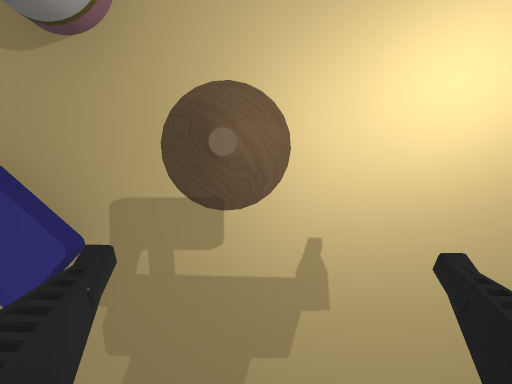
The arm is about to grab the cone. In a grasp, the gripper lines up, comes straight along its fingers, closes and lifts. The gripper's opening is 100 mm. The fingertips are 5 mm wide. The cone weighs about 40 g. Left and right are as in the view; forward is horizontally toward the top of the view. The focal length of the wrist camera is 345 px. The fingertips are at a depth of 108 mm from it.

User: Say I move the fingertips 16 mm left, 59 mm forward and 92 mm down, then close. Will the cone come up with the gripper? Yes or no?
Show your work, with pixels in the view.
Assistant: Open fingertips: (147, 113) and (323, 119)
Their height above the table: 23 mm
Way in: clear.
The fingers overlap it by 10 mm from their tips.
They meet a corner or a slope.
That's too steep for friction to hold.
Answer: No

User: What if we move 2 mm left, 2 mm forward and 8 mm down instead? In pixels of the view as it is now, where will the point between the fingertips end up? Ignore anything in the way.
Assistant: (268, 246)

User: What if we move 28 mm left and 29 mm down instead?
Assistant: (199, 240)
